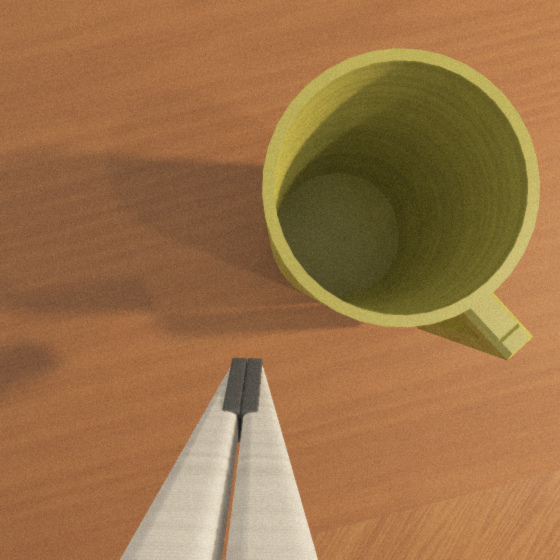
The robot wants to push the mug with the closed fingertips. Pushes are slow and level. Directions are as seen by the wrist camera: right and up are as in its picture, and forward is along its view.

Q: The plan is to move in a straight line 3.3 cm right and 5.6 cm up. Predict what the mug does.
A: It slides, and turns clockwise by about 20° (seen from above).

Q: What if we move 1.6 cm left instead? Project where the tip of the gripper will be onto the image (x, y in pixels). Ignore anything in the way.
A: (205, 373)

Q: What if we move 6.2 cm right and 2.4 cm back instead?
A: (446, 397)
